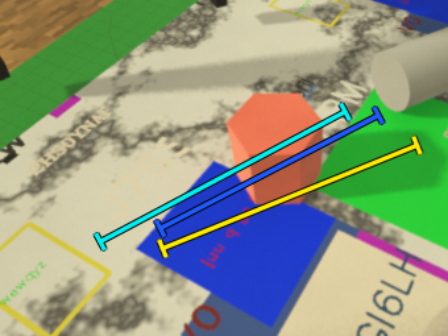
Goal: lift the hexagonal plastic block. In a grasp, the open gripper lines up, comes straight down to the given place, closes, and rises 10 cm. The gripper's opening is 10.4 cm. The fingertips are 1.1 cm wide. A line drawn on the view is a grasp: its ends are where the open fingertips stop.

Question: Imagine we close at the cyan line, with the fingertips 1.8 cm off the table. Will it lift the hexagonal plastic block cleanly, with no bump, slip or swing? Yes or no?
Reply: Yes
